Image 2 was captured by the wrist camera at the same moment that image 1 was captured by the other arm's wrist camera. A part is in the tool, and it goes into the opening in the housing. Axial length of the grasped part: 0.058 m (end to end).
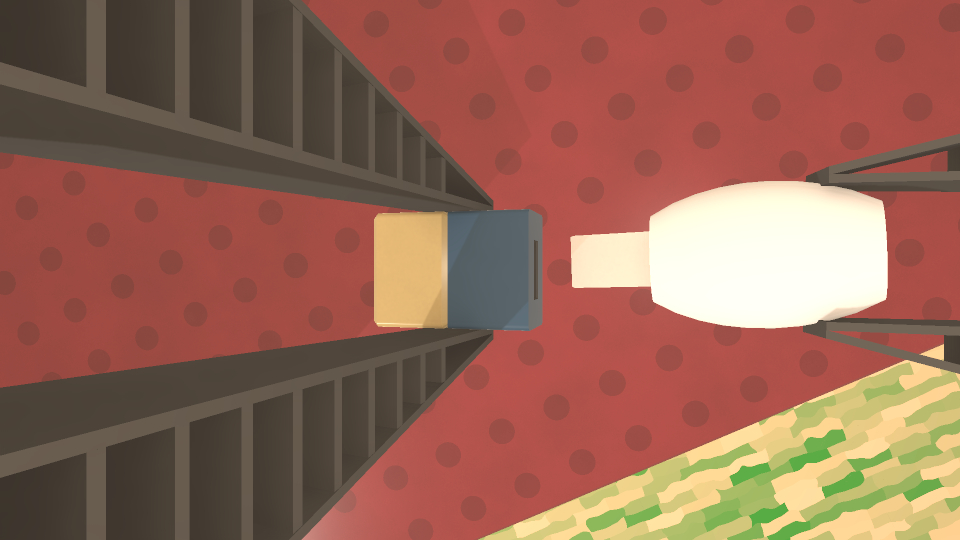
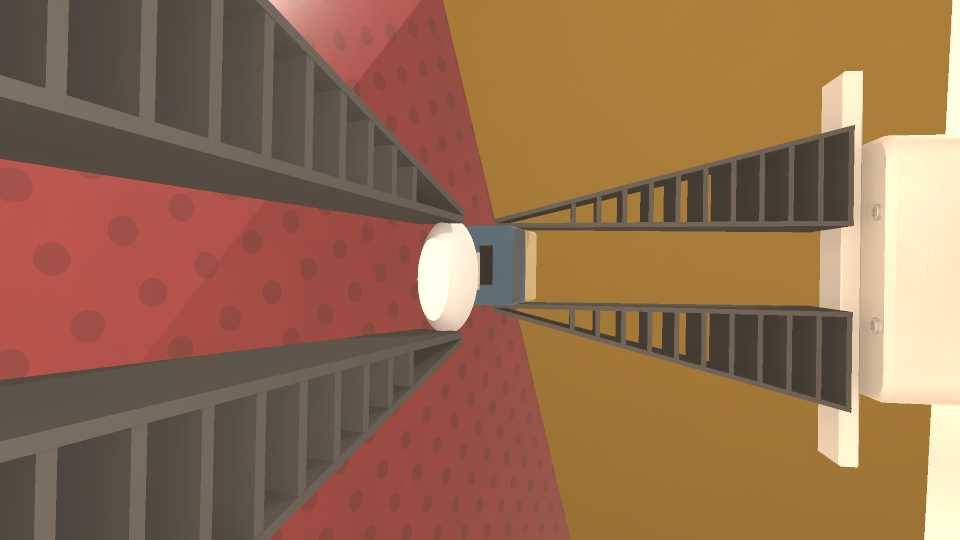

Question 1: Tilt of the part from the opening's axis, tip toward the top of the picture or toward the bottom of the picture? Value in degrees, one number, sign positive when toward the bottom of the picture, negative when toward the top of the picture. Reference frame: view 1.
+2

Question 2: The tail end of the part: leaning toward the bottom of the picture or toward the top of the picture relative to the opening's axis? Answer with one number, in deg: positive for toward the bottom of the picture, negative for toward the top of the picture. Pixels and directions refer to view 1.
-2
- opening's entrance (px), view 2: (485, 265)
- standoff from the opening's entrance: 8.3 mm
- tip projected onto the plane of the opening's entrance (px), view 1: (536, 262)
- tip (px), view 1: (573, 262)
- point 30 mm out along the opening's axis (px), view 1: (675, 269)
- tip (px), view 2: (474, 270)
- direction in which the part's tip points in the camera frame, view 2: [0.15, -0.03, 0.99]
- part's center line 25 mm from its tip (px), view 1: (691, 257)
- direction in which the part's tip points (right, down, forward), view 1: [-0.90, 0.03, 0.43]
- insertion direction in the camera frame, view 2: [0.32, 0.00, 0.95]

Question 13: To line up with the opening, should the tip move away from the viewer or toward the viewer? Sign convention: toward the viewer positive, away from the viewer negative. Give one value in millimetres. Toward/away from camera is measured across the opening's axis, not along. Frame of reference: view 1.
+0.8

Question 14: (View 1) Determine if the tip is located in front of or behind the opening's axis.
behind
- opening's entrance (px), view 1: (536, 269)

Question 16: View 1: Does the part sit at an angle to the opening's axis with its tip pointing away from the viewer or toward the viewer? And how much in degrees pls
10° away

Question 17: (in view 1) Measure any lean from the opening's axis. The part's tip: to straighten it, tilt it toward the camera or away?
Toward, by 10°.
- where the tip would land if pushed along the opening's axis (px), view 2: (483, 270)
